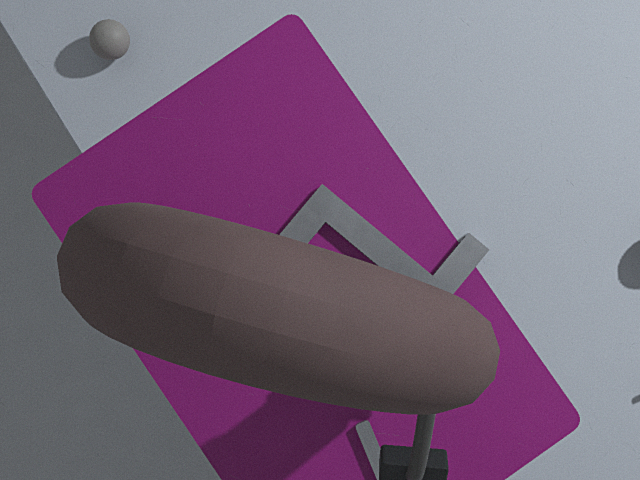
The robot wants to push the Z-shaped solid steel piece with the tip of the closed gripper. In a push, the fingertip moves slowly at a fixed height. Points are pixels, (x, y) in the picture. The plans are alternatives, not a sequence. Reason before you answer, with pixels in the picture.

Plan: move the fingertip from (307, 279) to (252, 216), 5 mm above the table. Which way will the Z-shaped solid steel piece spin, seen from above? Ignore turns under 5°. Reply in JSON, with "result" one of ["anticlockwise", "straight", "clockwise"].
Center of mass: (378, 249)
Looking along the push, its line passes 73 mm left of the center of mass.
Pushing on the left turns it clockwise.
Answer: {"result": "clockwise"}

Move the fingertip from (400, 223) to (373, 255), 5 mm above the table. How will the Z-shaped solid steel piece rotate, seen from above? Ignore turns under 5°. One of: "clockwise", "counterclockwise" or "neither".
Center of mass: (378, 249)
The line of the push goes through the center of mass.
That leaves almost no lever to turn it.
Answer: neither

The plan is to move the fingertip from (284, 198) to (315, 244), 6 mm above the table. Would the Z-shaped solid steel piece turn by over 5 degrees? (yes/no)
Center of mass: (378, 249)
Looking along the push, its line passes 50 mm right of the center of mass.
Pushing on the right turns it counterclockwise.
Answer: yes

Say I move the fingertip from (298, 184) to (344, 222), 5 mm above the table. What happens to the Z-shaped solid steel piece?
Center of mass: (378, 249)
Looking along the push, its line passes 1 mm right of the center of mass.
That leaves almost no lever to turn it.
Answer: It slides along with almost no turn.

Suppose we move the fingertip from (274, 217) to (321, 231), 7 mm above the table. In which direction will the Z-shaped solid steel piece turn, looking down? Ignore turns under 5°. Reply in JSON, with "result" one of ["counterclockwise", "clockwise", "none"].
Center of mass: (378, 249)
Looking along the push, its line passes 1 mm right of the center of mass.
That leaves almost no lever to turn it.
Answer: {"result": "none"}

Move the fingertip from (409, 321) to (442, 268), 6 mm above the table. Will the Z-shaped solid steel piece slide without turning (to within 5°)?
Center of mass: (378, 249)
Looking along the push, its line passes 64 mm right of the center of mass.
Pushing on the right turns it counterclockwise.
Answer: No

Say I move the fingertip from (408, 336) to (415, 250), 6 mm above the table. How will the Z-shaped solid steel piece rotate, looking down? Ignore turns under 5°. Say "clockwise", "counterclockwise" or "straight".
Center of mass: (378, 249)
Looking along the push, its line passes 37 mm right of the center of mass.
Pushing on the right turns it counterclockwise.
Answer: counterclockwise

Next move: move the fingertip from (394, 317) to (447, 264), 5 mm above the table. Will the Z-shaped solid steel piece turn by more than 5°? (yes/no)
Center of mass: (378, 249)
Looking along the push, its line passes 59 mm right of the center of mass.
Pushing on the right turns it counterclockwise.
Answer: yes
